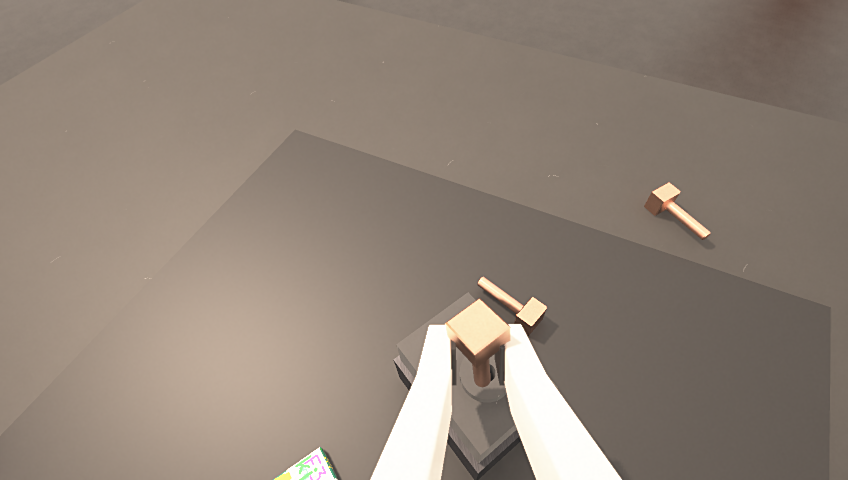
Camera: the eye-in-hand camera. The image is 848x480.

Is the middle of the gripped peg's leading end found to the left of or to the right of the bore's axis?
Left
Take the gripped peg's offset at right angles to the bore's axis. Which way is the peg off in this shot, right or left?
It's off to the left.
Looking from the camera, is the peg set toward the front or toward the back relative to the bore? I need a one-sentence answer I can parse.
It is set toward the front.
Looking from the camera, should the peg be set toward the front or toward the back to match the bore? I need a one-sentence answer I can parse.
It should be set toward the back.
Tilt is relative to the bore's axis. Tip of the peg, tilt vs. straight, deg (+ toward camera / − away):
6°
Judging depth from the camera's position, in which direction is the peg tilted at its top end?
Away from the camera's position
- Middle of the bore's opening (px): x=486, y=372
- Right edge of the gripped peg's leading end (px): x=489, y=380
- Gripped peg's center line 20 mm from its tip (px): x=479, y=351
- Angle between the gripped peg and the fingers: 58 degrees
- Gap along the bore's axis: 10.5 mm
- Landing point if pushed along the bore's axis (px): x=481, y=388
